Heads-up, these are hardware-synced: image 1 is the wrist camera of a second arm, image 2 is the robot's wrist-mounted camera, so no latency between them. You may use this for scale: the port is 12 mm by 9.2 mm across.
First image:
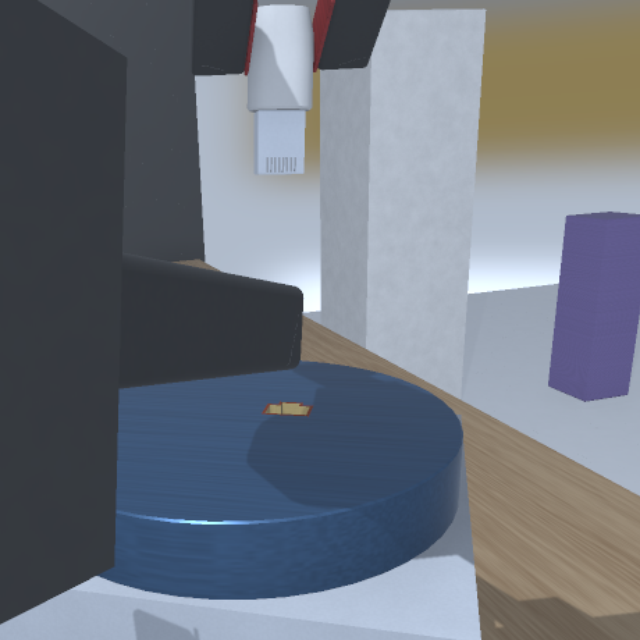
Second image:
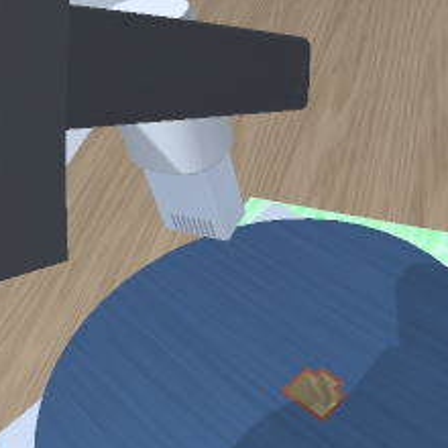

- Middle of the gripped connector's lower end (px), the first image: [278, 174]
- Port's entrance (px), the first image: [287, 409]
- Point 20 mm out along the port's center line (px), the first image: [286, 344]
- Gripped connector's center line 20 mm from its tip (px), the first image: [279, 89]
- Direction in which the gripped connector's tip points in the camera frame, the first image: [0.01, 0.96, 0.29]
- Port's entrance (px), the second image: [314, 393]
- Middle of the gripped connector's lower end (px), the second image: [206, 221]
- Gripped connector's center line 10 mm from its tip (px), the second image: [190, 174]
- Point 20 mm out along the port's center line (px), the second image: [296, 348]
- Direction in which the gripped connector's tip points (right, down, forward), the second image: [0.17, 0.79, 0.59]
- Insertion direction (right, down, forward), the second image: [0.22, 0.77, 0.60]
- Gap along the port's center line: 66.6 mm
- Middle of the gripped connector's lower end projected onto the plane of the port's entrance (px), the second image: [292, 417]
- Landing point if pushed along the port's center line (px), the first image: [283, 419]

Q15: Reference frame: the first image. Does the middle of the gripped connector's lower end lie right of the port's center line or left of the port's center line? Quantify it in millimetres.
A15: Left, 1.1 mm

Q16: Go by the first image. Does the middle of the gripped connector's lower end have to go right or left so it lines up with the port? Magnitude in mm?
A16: Right, 1.1 mm

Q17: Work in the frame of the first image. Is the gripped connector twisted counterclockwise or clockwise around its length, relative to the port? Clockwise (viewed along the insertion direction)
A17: Counterclockwise

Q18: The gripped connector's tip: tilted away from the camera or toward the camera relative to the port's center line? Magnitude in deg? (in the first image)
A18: Toward, 2°

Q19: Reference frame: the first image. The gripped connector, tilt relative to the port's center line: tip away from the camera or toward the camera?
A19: Toward

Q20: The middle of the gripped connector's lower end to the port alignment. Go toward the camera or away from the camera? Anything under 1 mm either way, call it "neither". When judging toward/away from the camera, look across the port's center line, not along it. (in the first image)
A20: Away

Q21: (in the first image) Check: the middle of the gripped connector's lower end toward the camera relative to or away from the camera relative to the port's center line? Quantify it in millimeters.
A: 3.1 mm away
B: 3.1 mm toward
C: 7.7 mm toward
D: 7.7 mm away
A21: C

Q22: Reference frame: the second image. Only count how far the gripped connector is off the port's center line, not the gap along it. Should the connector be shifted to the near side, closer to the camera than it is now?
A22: No

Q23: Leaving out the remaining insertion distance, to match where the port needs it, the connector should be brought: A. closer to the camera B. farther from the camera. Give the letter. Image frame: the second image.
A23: B
